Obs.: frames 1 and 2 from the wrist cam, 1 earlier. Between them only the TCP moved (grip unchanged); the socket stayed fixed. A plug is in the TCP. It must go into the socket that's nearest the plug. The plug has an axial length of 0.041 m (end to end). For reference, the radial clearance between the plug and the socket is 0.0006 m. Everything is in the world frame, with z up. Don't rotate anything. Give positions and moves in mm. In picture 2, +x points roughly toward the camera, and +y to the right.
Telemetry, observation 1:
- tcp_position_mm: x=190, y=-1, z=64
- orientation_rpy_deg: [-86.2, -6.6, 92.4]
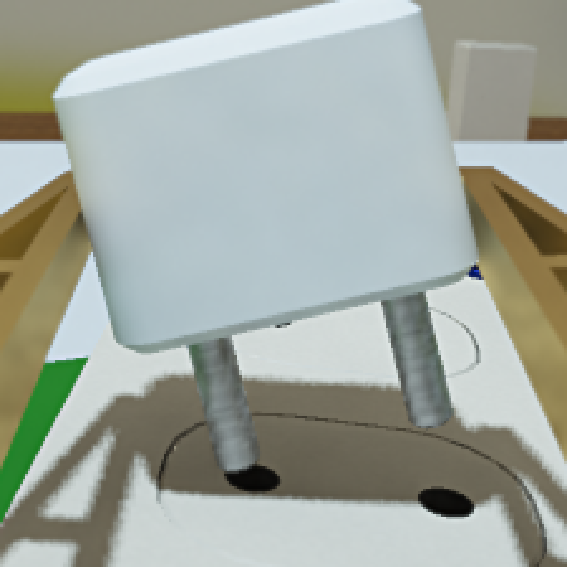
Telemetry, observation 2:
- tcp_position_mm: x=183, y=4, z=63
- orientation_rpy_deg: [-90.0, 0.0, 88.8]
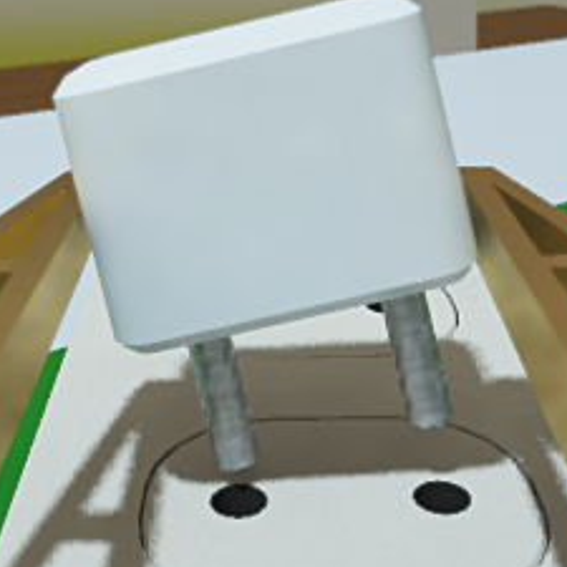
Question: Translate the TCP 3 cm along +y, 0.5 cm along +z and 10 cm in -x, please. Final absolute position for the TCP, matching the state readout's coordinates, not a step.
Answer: x=83, y=34, z=68

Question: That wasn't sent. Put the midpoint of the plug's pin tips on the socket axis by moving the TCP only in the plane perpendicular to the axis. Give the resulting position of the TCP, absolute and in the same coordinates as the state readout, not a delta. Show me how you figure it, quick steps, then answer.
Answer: Now at x=183, y=4, z=63
Move by x=4, y=0, z=0
x: 183 + 4 = 187
y: 4 + 0 = 4
z: 63 + 0 = 63
Answer: x=187, y=4, z=63
